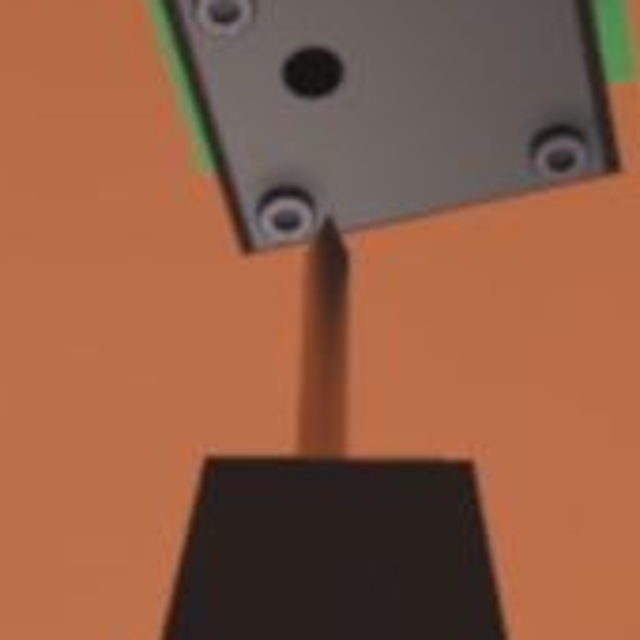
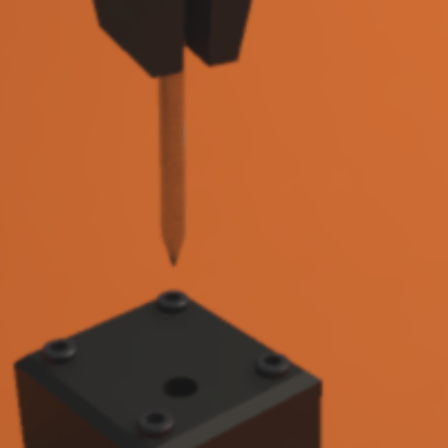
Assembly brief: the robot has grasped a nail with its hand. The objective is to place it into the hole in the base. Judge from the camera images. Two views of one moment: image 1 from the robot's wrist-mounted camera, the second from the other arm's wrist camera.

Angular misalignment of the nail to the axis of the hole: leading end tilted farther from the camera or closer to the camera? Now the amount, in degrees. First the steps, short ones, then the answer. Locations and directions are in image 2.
Leading end at (173, 265)
20 mm back along its center line: (172, 143)
If it were straight, that would be at (167, 138)
The difference has a component of 4.6 px closer to the camera
At about 3.01 px/mm, that's 4.6 / 3.01 = 1.5 mm
Its tail end leans asin(1.5 / 20) = 4° that way, so its leading end points farther from the camera
So: 4° farther
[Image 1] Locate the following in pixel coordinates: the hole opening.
(312, 72)
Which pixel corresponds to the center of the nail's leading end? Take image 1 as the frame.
(328, 217)
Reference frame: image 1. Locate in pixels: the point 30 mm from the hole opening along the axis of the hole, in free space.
(335, 284)
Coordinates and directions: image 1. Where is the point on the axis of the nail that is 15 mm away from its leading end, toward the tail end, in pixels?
(325, 338)
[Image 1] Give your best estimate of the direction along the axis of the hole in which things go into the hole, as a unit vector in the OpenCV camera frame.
[-0.07, -0.58, 0.81]
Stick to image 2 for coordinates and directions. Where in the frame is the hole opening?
(180, 387)
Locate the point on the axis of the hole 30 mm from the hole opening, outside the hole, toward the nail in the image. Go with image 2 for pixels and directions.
(172, 213)
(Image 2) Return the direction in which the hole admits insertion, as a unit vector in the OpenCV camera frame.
[0.02, 0.86, 0.50]
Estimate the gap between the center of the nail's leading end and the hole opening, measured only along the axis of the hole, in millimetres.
21.6
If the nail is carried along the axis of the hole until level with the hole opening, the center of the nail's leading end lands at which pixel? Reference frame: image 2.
(179, 387)
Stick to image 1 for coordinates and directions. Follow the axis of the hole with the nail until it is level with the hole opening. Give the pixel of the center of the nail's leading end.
(313, 71)
